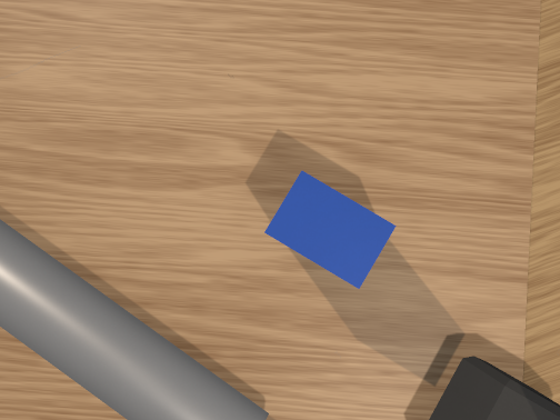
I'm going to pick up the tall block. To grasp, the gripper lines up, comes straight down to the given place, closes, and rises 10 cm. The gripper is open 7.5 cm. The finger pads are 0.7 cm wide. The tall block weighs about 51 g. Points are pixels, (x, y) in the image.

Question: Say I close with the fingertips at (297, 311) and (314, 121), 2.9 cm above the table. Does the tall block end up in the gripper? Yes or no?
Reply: Yes
